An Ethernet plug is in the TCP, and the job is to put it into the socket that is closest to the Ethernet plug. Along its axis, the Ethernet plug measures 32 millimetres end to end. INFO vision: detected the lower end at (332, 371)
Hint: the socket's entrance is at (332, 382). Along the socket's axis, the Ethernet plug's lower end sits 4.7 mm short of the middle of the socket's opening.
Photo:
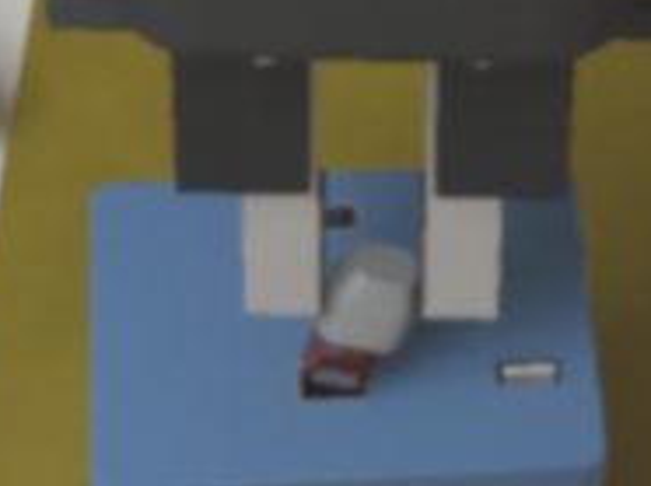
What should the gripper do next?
Swing the Ethernet plug's top 18.4 degrees left and 9.2 degrees towards the camera, pivoting on its lower end. Twist it 4.5 degrees counterclockwise, as seen from its top. Then push it straight in.
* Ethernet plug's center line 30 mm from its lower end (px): (383, 271)
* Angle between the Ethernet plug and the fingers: 24.5 degrees
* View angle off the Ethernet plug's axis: 41.1 degrees
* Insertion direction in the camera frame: [-0.03, 0.52, 0.86]
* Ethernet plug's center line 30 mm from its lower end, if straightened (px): (330, 289)
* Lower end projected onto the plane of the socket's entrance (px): (332, 383)
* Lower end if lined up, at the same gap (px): (332, 370)
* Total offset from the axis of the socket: 0 mm
